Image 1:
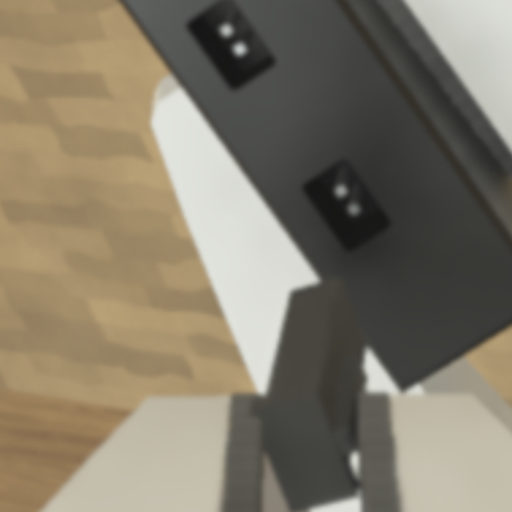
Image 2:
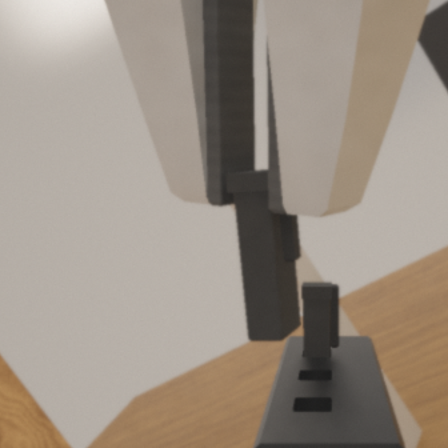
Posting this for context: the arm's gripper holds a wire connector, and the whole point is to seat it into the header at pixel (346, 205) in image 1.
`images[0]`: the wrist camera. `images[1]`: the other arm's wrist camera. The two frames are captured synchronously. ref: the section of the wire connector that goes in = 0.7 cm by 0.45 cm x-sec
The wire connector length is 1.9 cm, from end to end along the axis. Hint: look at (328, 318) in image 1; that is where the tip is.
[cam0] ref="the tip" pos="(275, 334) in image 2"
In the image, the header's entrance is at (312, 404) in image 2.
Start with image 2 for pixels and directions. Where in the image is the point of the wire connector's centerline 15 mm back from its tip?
(263, 208)

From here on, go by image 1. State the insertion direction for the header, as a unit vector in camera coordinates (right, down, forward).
[0.08, -0.17, 0.98]

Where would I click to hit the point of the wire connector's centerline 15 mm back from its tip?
(309, 421)

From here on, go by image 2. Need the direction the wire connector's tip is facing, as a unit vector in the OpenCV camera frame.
[0.08, 0.98, 0.16]

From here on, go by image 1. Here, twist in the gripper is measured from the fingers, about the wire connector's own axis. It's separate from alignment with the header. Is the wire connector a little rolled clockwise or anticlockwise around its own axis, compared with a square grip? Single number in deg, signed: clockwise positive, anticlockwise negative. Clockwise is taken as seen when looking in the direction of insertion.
-19.2

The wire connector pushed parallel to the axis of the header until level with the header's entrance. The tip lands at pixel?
(336, 275)

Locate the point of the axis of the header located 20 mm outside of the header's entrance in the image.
(330, 292)

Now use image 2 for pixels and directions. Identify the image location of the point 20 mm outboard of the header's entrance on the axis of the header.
(312, 245)

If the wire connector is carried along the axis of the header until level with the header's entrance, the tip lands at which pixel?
(275, 414)

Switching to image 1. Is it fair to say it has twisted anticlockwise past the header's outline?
No

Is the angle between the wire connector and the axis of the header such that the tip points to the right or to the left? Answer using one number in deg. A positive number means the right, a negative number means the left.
0.1

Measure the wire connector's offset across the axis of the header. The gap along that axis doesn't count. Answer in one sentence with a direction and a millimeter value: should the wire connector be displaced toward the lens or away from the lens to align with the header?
It should be displaced 6.4 mm toward the lens.

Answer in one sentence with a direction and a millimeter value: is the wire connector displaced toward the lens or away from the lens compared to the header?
It is displaced 6.4 mm away from the lens.

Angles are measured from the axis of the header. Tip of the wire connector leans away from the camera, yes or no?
No

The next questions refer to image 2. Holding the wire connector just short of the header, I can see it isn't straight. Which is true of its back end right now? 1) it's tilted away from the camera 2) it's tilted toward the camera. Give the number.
2

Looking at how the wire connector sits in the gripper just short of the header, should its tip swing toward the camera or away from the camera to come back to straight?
Its tip should swing 4.4° toward the camera.
